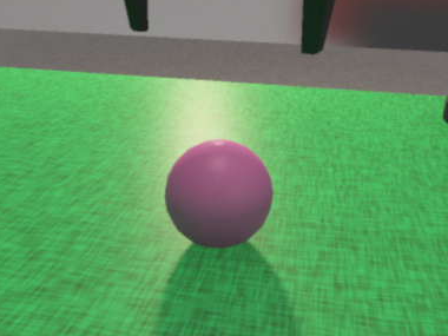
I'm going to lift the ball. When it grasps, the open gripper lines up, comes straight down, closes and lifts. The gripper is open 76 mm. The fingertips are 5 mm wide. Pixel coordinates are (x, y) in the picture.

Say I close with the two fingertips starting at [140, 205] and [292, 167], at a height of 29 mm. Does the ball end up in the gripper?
Yes
